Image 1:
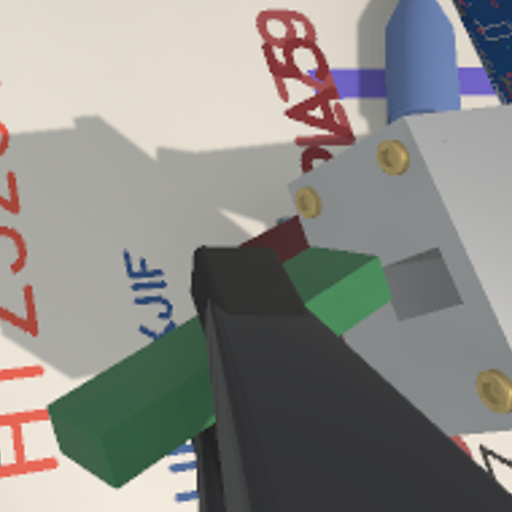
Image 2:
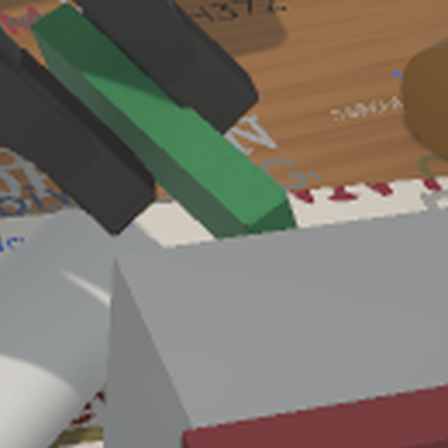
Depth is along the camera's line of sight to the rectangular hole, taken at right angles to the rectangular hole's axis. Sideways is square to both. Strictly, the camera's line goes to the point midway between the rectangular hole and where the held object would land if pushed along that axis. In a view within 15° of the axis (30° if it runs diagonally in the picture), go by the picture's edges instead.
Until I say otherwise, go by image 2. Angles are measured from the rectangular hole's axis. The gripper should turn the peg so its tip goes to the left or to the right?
So the tip goes to the left.
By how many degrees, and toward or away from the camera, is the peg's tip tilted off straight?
9 degrees, away from the camera.
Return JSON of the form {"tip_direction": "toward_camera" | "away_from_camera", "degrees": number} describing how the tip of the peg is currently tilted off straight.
{"tip_direction": "away_from_camera", "degrees": 9}
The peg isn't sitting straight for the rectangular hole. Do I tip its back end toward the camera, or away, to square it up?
Away
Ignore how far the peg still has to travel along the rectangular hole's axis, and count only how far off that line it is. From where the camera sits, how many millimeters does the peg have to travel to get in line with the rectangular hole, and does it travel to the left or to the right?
4.2 mm, to the left
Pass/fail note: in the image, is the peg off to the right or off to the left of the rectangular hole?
Off to the right
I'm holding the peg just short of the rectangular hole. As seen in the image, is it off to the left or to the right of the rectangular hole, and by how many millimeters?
To the right, 4.2 mm
